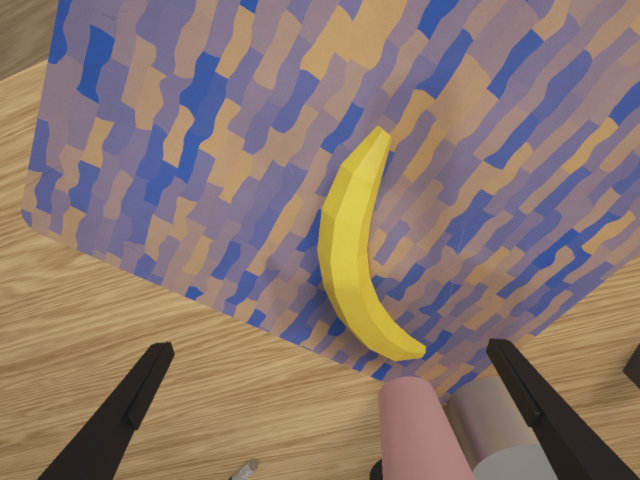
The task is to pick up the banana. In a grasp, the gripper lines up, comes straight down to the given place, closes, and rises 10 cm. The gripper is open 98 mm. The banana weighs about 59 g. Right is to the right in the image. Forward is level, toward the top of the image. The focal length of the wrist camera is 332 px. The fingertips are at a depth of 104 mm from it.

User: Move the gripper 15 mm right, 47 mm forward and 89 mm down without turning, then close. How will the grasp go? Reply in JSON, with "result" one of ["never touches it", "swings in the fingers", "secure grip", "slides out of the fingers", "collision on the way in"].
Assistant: {"result": "slides out of the fingers"}
